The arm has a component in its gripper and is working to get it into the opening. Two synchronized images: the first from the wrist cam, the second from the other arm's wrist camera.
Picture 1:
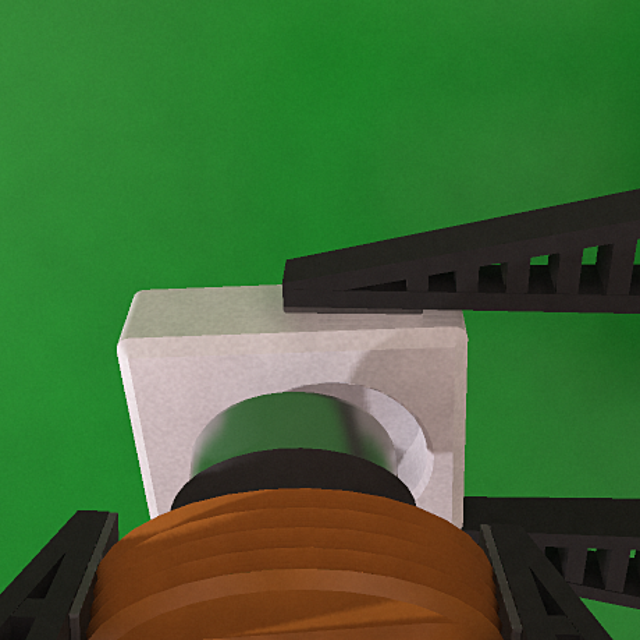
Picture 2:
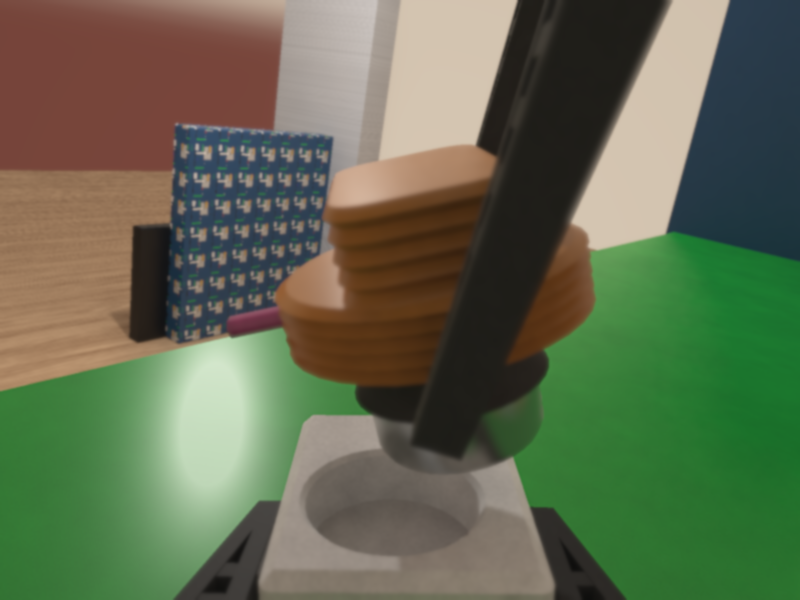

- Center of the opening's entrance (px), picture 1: [333, 460]
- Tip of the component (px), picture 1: [293, 452]
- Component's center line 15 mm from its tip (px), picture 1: [294, 544]
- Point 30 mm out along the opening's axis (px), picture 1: [332, 616]
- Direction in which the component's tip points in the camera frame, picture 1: [-0.02, -0.66, 0.75]
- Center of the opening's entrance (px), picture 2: [392, 495]
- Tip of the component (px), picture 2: [460, 427]
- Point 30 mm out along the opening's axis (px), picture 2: [394, 338]
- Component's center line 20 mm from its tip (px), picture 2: [441, 327]
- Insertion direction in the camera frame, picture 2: [-0.02, 0.96, 0.29]
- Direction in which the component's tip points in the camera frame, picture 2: [0.20, 0.93, 0.32]
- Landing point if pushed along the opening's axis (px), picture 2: [458, 479]
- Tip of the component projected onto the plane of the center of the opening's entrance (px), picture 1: [296, 404]
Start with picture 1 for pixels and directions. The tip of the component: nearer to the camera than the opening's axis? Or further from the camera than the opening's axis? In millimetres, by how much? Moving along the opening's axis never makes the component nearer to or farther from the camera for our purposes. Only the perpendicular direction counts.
12 mm nearer
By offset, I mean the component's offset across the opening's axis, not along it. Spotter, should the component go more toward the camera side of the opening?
No
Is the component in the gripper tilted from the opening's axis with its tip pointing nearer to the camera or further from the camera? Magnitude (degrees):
12° nearer
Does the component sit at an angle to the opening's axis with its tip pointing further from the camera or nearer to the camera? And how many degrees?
12° nearer
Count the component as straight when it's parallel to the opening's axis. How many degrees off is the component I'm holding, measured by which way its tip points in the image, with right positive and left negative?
-3°
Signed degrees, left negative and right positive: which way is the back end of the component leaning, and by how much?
+3°
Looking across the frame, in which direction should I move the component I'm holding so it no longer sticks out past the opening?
To the right.
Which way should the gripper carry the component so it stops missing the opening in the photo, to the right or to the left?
It should carry it to the right.
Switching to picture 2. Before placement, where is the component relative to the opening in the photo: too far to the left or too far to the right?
It's too far to the right.
